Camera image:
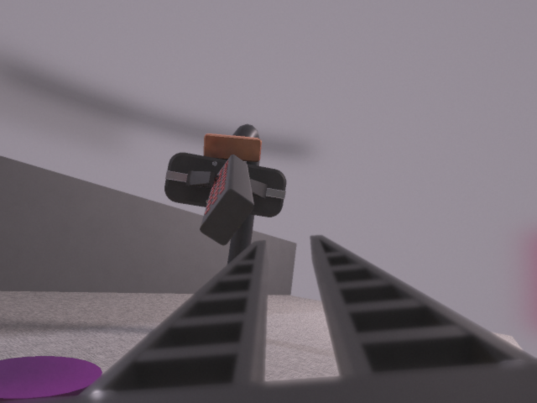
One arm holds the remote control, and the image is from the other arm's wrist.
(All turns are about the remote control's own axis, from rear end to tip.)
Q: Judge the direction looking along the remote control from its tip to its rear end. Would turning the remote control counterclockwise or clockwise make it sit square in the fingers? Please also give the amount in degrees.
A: 25 deg counterclockwise
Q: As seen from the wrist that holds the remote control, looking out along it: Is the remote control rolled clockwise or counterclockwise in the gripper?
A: Counterclockwise
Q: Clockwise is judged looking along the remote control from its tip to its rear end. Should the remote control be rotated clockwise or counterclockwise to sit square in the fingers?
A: Counterclockwise
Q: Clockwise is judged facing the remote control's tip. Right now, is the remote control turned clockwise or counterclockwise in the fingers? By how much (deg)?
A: 25 deg clockwise
